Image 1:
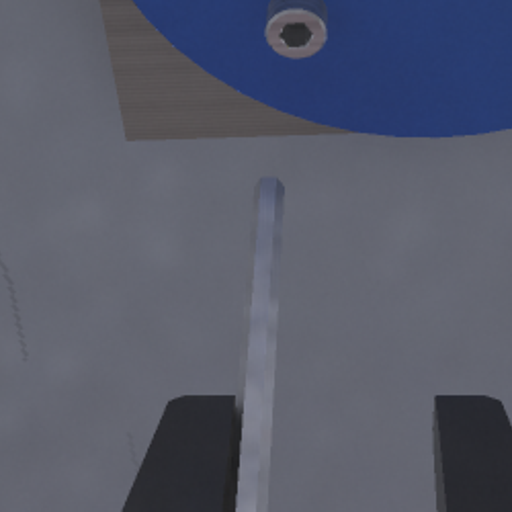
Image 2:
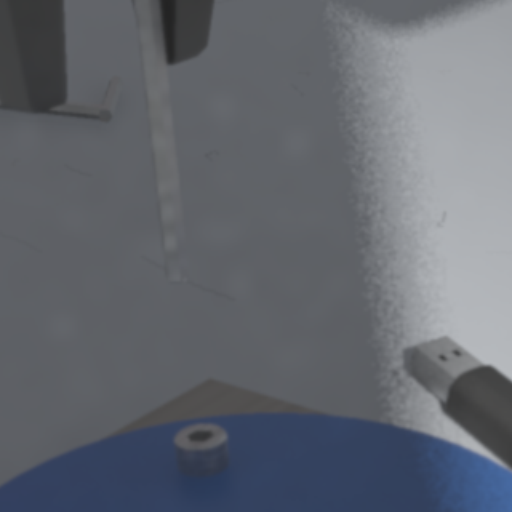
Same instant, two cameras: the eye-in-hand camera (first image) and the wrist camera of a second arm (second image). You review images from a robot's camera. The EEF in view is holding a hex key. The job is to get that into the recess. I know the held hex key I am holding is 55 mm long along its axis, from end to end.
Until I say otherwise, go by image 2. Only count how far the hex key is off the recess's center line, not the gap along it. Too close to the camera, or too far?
Too far.
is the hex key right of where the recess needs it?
no
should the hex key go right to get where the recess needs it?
yes
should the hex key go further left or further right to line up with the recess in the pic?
further right
